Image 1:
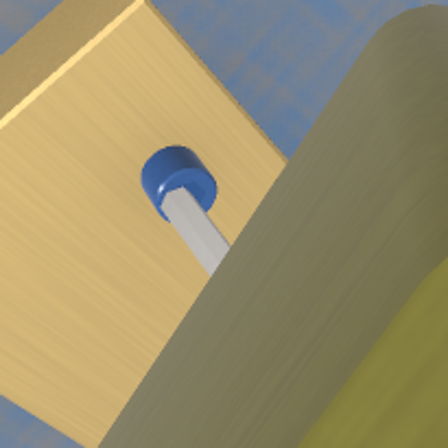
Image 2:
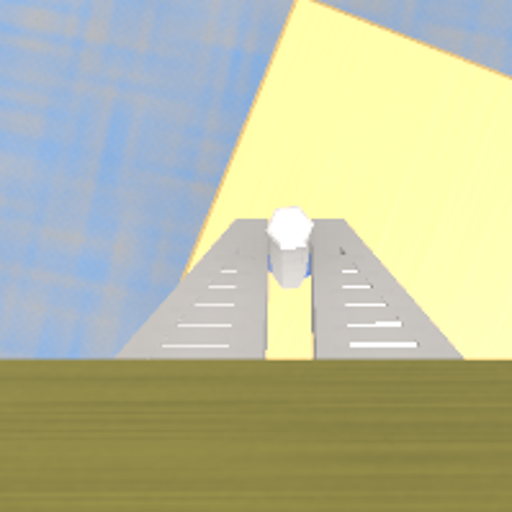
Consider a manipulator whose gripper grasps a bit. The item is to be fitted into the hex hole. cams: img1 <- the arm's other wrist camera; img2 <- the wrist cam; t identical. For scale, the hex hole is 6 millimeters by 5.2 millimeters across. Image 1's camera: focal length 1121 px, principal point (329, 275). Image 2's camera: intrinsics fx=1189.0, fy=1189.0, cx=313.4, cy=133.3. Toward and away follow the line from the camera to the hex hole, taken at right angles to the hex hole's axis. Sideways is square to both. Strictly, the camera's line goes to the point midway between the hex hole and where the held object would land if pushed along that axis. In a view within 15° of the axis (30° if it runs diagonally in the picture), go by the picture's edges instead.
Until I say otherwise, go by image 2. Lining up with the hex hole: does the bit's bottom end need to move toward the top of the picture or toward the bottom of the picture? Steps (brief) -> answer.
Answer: Leading end at (289, 273), hex hole at (292, 249)
Gap along the axis ≈ 3.0 mm
Pushed straight in, it lands at (290, 273)
Its miss has a component of 23.9 px toward the bottom of the picture
Scale that way ≈ 6.31 px/mm
Offset = 23.9 / 6.31 = 3.8 mm
Answer: Up
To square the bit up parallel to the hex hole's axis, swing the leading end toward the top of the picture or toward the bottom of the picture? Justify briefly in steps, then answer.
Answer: Leading end at (289, 273)
50 mm back along its center line: (289, 231)
If it were straight, that would be at (268, 293)
The difference has a component of 61.7 px toward the top of the picture
At about 8.72 px/mm, that's 61.7 / 8.72 = 7.1 mm
Its tail end leans asin(7.1 / 50) = 8° that way, so its leading end points toward the bottom of the picture
Answer: Up
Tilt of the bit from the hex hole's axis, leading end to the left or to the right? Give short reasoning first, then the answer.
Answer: Leading end at (289, 273)
50 mm back along its center line: (289, 231)
If it were straight, that would be at (268, 293)
The difference has a component of 20.5 px to the right
At about 8.67 px/mm, that's 20.5 / 8.67 = 2.4 mm
Its tail end leans asin(2.4 / 50) = 3° that way, so its leading end points to the left
Answer: Left
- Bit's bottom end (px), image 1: (175, 199)
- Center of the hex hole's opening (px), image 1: (187, 197)
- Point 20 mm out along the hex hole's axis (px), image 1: (237, 269)
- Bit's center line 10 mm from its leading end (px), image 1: (205, 239)
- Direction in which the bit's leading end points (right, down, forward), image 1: [-0.52, -0.63, 0.58]
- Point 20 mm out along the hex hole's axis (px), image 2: (285, 252)
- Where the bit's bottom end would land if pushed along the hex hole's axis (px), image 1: (168, 189)
